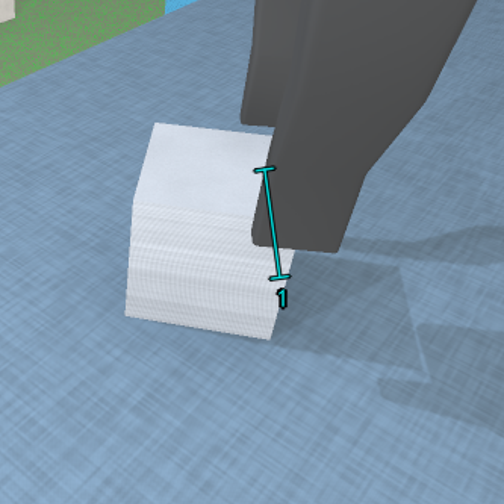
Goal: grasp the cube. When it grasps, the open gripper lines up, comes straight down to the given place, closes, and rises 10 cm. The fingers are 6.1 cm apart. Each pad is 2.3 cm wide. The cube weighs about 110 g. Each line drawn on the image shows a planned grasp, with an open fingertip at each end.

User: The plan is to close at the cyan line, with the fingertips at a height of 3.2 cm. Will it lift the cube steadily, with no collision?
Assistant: Yes
